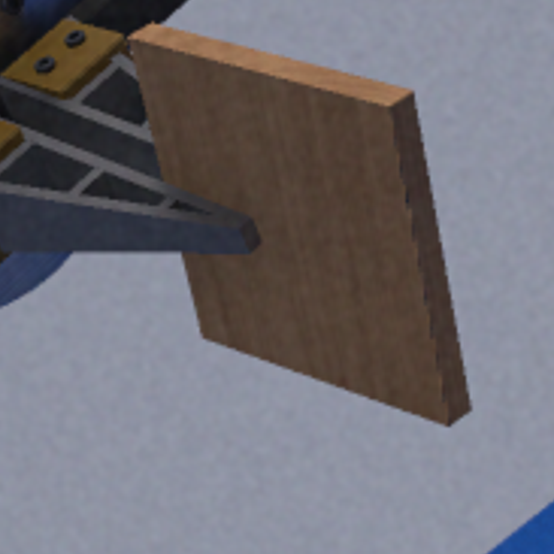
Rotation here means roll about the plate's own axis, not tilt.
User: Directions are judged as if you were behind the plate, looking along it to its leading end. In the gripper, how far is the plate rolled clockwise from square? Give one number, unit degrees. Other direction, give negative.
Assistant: -12
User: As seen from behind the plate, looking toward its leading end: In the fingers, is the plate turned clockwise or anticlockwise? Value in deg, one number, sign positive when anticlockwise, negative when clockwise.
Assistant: 12
